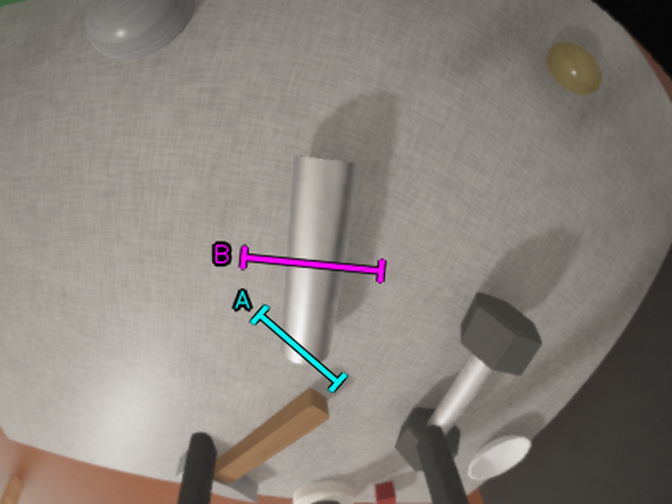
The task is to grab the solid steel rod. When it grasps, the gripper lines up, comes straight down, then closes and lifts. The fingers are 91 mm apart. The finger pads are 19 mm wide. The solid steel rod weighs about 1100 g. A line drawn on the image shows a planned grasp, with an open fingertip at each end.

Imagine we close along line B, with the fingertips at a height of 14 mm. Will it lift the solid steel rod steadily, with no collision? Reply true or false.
true
